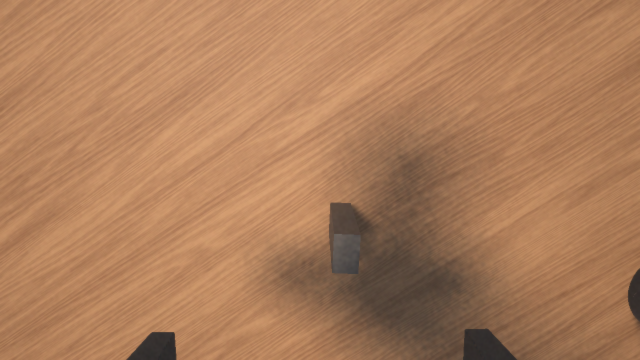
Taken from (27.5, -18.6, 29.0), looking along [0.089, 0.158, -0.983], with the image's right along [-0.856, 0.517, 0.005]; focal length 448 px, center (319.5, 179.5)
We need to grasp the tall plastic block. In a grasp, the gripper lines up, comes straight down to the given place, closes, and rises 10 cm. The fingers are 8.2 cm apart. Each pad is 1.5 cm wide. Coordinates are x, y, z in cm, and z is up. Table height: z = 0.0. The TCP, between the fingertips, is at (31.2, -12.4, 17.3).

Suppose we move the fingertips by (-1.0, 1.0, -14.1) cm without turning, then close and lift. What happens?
It's held firmly, and lifts cleanly.

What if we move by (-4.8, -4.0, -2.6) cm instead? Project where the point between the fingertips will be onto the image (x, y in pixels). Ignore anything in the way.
(384, 138)

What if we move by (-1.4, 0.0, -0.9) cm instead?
(358, 317)

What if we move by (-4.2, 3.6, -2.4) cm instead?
(477, 338)
